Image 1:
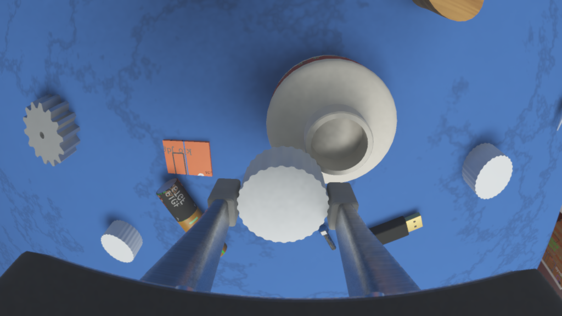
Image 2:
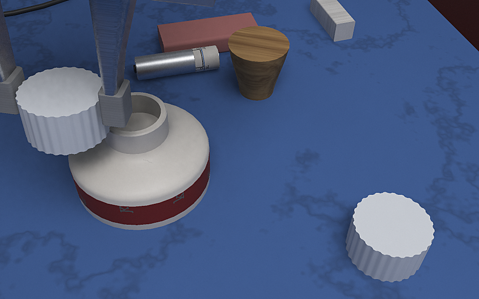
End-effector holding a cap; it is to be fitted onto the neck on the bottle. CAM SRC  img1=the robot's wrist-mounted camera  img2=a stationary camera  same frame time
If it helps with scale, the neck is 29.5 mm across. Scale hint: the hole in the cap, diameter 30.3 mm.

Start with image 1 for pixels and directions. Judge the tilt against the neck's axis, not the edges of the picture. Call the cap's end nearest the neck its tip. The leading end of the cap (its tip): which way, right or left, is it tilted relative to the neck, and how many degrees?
Left, 2°
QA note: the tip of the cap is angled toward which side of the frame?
Left
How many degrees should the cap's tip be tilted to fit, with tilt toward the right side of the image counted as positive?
2°
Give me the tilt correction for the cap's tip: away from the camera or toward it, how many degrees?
Toward the camera, 4°
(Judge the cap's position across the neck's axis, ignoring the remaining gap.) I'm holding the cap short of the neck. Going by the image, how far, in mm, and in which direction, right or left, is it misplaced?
25.0 mm, left
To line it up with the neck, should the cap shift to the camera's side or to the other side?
the camera's side
